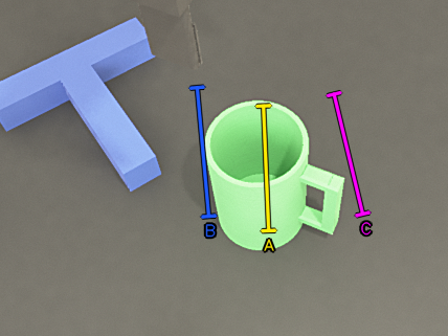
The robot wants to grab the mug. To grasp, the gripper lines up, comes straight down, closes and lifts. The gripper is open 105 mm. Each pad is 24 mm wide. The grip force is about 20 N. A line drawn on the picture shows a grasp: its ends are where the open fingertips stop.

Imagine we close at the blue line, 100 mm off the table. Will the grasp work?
No.
